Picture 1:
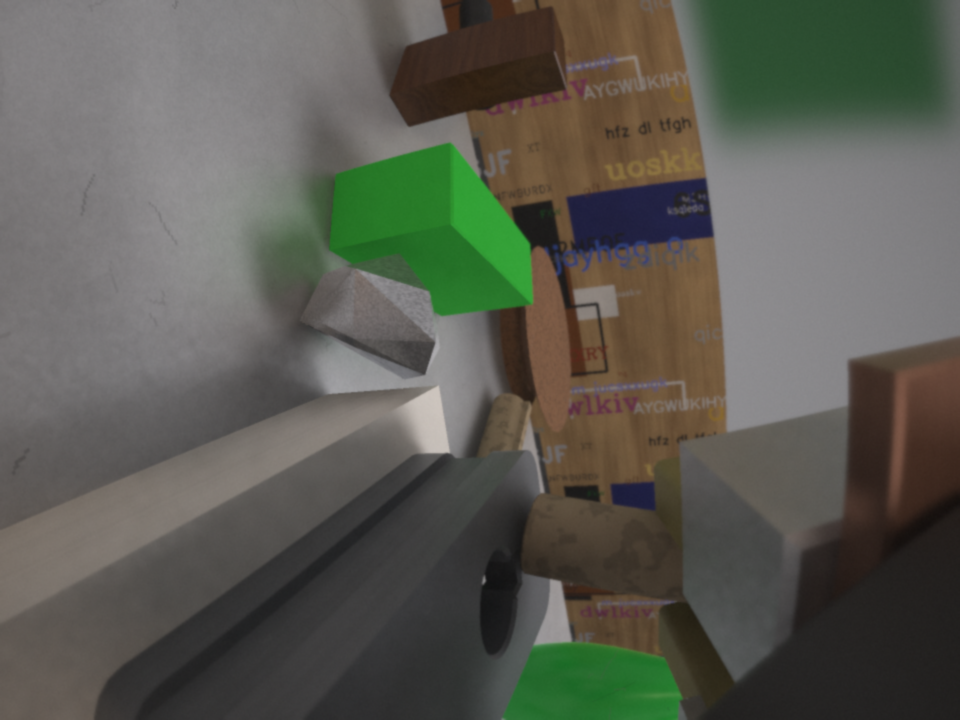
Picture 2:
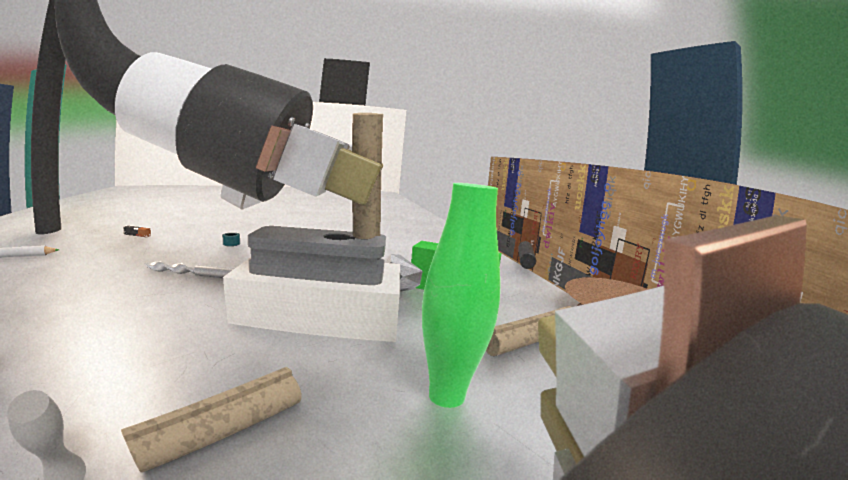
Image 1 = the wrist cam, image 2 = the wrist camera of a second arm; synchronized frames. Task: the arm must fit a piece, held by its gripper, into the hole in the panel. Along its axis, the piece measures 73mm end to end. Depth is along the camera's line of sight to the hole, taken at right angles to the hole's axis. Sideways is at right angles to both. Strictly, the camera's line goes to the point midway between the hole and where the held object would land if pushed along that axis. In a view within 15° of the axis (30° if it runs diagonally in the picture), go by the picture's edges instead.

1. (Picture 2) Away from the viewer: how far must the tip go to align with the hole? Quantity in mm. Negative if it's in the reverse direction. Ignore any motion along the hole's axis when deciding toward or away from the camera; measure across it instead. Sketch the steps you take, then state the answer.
Picture 2: tip at (364, 234), hole at (337, 236)
Picture 1: tip at (532, 533), hole at (500, 602)
Let g be the gap along the axis, d the offset away from picture 2's camera, and s the offset to the right in picture 2
s ≈ 16.4 mm
In picture 2 it looks 1.8 mm out along the axis: 0.97 g + 0.23 d - 0.01 s = 1.8
In picture 1 it looks -12.5 mm across the axis (down is positive): -0.74 d - 0.67 s = -12.5
Solving: g = 1.5 mm, d = 2.0 mm
Answer: -2.0

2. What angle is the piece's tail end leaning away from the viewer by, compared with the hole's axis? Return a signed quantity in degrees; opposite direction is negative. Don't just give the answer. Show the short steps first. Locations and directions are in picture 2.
If it were straight, the piece would be seen about 77° from end-on
It's seen about 67° from end-on
Its tail end leans 77 - 67 = 10° toward the viewer, so its tip points away from the viewer
Answer: -10

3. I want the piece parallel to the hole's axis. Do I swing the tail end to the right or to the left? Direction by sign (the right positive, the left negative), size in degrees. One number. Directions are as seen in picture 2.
4

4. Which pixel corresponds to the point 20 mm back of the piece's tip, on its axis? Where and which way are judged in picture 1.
(646, 553)

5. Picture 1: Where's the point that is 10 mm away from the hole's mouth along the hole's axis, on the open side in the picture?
(565, 605)

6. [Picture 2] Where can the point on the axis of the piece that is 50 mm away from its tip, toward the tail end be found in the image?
(364, 153)

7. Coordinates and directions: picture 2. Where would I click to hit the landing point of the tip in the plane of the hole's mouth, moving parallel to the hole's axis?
(364, 237)

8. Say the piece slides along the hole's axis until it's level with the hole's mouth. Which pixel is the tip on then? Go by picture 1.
(524, 533)

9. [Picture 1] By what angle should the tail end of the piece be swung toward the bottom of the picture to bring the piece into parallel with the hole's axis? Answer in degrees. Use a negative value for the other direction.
-11
